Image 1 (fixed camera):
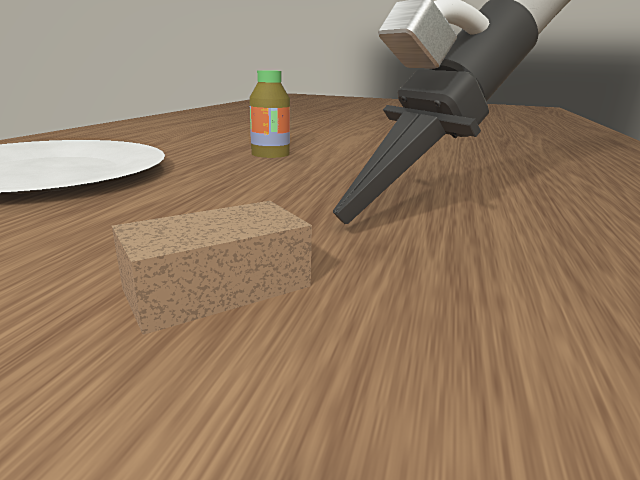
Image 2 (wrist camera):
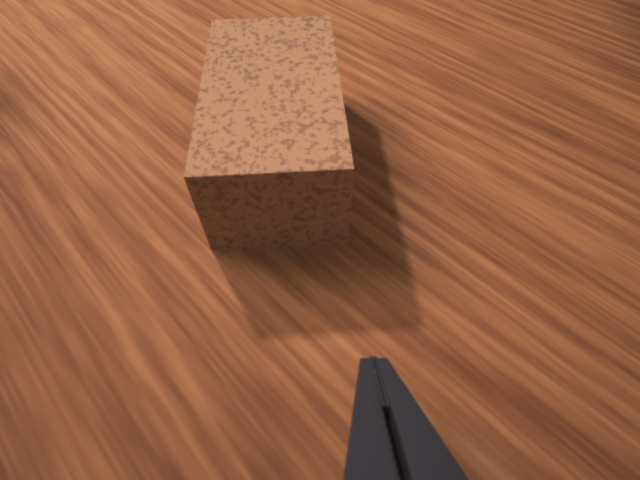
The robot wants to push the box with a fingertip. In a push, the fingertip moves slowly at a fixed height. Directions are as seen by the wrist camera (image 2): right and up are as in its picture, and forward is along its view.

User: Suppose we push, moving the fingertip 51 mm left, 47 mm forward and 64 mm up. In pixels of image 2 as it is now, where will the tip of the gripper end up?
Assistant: (215, 160)

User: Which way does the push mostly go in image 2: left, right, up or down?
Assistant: up

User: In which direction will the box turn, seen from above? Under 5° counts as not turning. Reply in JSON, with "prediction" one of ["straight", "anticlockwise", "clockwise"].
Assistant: {"prediction": "clockwise"}
